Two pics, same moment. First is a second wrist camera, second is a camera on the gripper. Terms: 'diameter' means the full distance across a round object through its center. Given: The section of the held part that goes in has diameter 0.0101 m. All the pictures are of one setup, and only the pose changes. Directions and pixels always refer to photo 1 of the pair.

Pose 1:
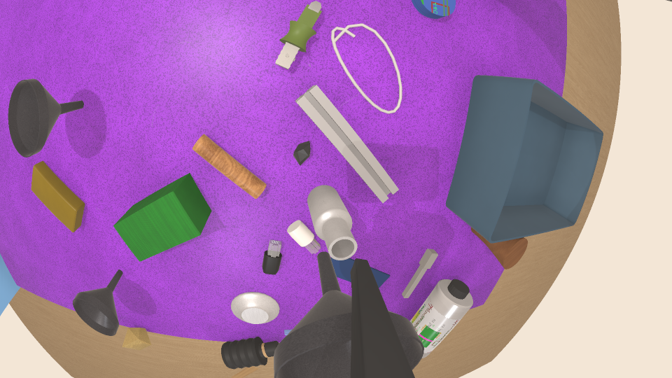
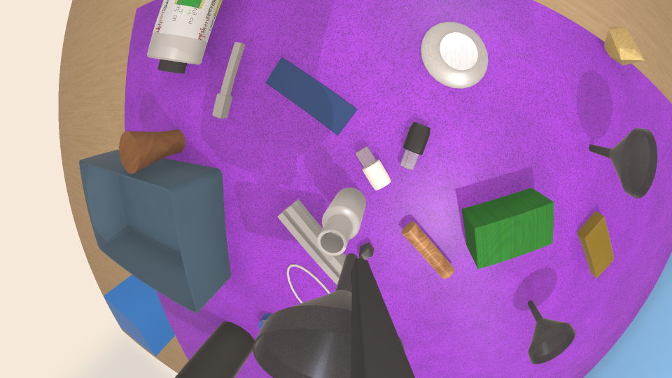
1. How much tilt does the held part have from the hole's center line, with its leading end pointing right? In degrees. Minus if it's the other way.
+2
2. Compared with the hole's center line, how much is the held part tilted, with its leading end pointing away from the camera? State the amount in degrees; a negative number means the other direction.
+2
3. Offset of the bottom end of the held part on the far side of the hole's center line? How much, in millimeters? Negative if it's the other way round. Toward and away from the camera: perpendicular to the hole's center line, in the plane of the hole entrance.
-7.6
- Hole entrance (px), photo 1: x=343, y=248
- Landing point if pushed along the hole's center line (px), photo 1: x=320, y=247
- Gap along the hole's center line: 10.2 mm

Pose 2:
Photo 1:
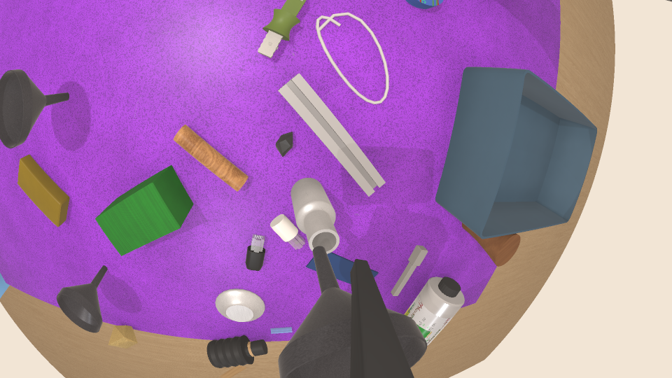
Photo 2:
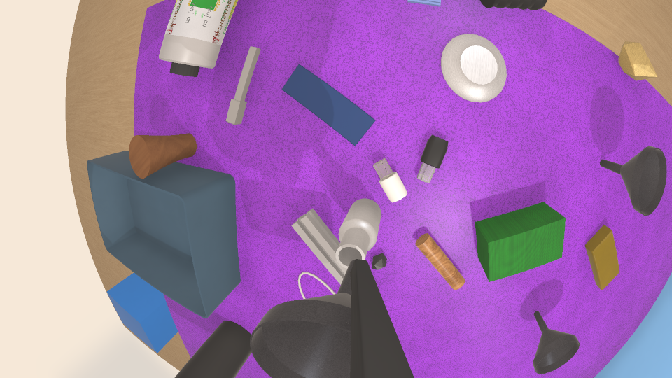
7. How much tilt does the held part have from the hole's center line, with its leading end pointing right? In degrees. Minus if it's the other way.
+1
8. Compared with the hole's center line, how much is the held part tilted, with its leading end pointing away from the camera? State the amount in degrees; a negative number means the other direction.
-2
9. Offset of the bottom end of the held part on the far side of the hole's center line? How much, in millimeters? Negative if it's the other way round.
-1.3
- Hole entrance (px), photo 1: x=324, y=242
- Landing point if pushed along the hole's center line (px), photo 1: x=316, y=243
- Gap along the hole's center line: 8.4 mm
